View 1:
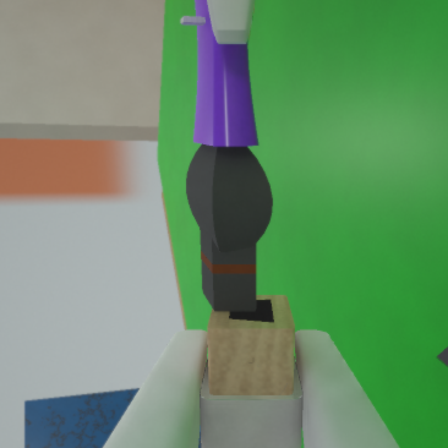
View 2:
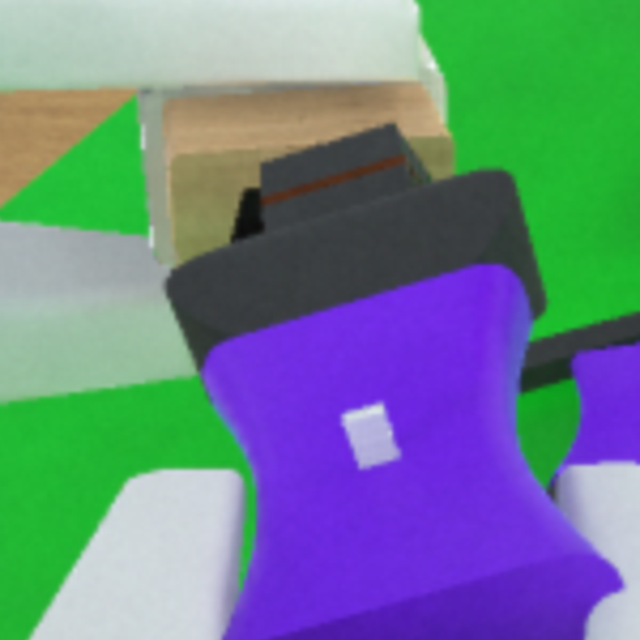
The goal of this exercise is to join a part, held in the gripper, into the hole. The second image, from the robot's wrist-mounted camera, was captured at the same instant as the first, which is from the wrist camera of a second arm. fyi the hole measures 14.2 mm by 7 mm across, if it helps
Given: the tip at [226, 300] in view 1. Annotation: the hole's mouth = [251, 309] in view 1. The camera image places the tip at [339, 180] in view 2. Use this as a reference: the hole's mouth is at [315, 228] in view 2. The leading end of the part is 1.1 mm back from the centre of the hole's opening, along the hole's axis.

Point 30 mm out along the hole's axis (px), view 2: [381, 447]

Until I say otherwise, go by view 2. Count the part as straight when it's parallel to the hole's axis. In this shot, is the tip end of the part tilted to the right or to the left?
It's tilted to the right.
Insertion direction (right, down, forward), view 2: [-0.16, -0.53, 0.83]
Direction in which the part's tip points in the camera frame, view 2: [-0.09, -0.53, 0.84]

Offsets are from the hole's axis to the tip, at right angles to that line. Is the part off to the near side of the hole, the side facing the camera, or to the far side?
near

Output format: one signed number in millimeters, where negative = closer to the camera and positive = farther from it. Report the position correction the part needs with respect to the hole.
3.5
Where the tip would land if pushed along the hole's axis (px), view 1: [226, 307]
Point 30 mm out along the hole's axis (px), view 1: [251, 111]

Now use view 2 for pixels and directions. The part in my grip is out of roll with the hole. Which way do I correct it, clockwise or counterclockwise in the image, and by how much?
Clockwise, by 16°.

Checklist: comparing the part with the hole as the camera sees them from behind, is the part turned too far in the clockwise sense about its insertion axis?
No
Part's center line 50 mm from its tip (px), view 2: [410, 611]

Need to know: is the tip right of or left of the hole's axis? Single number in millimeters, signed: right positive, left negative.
2.7

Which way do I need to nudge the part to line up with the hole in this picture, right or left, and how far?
Left, 2.7 mm
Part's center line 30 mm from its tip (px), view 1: [222, 103]

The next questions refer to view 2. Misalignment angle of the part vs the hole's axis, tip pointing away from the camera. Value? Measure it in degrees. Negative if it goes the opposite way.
1
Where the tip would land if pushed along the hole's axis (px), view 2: [337, 174]

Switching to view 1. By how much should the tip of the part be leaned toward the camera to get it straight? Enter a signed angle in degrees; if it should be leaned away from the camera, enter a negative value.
4°

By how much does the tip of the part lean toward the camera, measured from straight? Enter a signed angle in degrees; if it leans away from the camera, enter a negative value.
-4°
